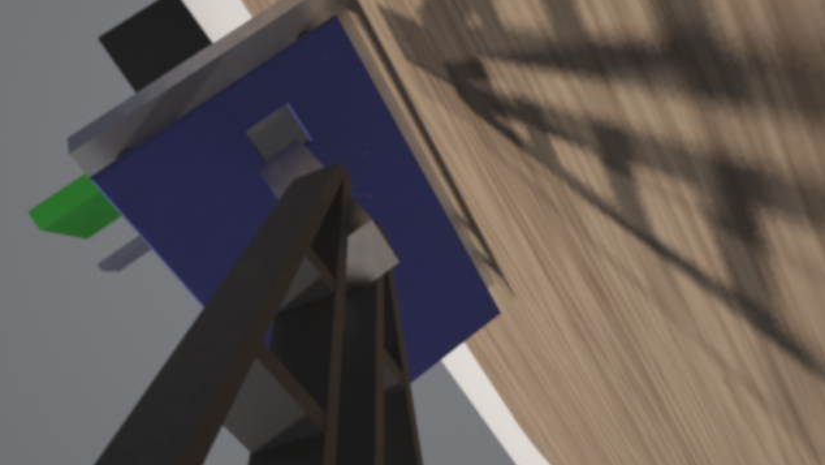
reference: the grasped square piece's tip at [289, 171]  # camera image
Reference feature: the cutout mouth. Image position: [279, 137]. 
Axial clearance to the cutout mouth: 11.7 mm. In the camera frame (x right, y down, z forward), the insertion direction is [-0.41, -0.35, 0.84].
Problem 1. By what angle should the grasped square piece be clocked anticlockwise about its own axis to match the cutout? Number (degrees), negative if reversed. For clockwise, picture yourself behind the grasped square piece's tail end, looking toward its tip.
0
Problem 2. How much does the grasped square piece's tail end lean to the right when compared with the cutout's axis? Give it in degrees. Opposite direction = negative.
0
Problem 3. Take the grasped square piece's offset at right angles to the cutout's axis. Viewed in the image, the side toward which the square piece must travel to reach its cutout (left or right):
Right
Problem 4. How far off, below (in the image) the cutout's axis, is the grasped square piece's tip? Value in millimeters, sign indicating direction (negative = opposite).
+2
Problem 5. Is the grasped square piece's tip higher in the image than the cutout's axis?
No
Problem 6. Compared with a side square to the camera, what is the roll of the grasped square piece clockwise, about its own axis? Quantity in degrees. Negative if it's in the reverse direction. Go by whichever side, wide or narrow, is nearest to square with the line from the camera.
+3
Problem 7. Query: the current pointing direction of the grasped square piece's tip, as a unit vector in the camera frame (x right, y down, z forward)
[-0.42, -0.36, 0.84]
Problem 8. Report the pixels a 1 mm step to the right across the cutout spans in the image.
5.1
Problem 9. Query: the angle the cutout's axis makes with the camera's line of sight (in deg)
25°
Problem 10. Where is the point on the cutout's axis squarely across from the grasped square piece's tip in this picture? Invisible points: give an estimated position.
[297, 158]
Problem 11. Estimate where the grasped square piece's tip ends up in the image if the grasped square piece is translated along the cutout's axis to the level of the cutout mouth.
[271, 149]
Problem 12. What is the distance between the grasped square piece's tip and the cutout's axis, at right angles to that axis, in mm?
3 mm
